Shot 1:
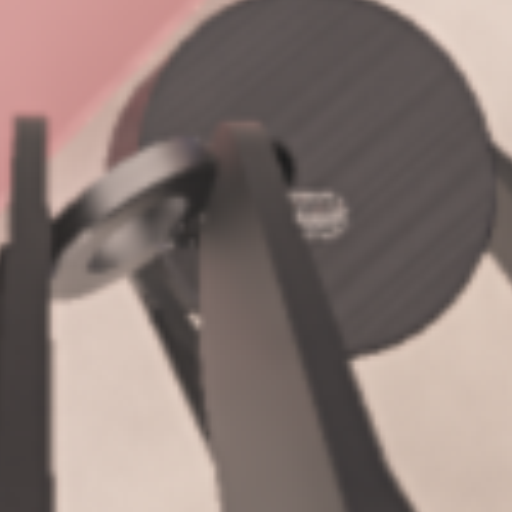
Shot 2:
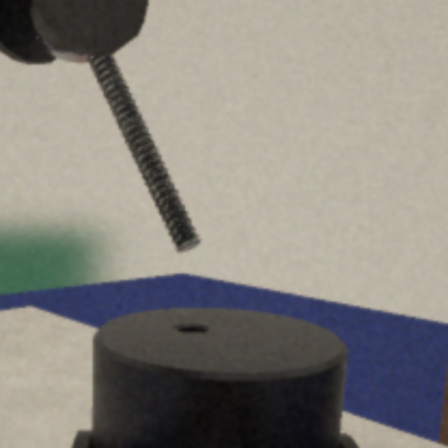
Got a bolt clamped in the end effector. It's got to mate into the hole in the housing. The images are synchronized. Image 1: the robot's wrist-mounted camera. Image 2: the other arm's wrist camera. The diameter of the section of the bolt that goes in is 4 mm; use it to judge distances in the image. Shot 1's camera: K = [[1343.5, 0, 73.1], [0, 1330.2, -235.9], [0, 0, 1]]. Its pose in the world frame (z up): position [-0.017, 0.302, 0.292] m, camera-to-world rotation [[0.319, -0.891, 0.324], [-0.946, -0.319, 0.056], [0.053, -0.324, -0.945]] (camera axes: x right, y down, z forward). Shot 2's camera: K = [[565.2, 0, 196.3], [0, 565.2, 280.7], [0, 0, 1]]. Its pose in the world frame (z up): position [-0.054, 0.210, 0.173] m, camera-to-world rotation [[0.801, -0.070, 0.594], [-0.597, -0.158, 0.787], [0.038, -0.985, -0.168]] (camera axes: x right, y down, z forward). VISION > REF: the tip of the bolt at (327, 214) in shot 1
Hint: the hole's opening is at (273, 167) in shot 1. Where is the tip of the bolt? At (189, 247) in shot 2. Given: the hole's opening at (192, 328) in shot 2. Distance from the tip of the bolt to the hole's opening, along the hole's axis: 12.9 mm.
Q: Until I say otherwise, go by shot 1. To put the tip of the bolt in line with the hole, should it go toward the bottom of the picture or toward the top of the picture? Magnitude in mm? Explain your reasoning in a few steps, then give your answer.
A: Tip at (327, 214), hole at (273, 167)
Gap along the axis ≈ 12.9 mm
Pushed straight in, it lands at (297, 215)
Its miss has a component of 47.9 px toward the bottom of the picture
Scale that way ≈ 10.38 px/mm
Offset = 47.9 / 10.38 = 4.6 mm
Final answer: 4.6 mm up
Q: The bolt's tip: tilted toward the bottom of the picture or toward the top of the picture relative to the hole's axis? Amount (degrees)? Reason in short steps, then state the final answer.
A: Tip at (327, 214)
30 mm back along its center line: (187, 219)
If it were straight, that would be at (426, 211)
The difference has a component of 7.4 px toward the bottom of the picture
At about 14.75 px/mm, that's 7.4 / 14.75 = 0.5 mm
Its rear end leans asin(0.5 / 30) = 1° that way, so its tip points toward the top of the picture
Final answer: 1° up
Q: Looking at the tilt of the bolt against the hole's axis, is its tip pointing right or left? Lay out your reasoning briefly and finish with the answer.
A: Tip at (327, 214)
30 mm back along its center line: (187, 219)
If it were straight, that would be at (426, 211)
The difference has a component of 224.9 px left
At about 13.95 px/mm, that's 224.9 / 13.95 = 16.1 mm
Its rear end leans asin(16.1 / 30) = 32° that way, so its tip points right
Final answer: Right
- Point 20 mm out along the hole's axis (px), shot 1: (317, 158)
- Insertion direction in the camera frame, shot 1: [-0.05, 0.33, 0.94]
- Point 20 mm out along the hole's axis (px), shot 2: (197, 195)
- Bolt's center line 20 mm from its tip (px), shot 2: (131, 124)
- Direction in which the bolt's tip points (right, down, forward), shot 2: [0.42, 0.90, -0.15]
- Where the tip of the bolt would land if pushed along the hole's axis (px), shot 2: (186, 336)
